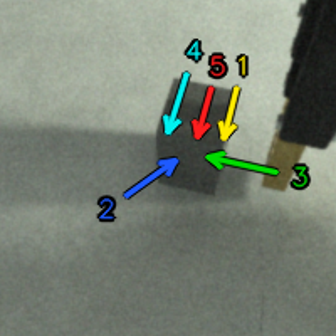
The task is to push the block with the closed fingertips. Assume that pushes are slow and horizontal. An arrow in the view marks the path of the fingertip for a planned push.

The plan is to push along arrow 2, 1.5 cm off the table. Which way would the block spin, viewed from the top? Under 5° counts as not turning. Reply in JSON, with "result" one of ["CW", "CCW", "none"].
{"result": "CW"}
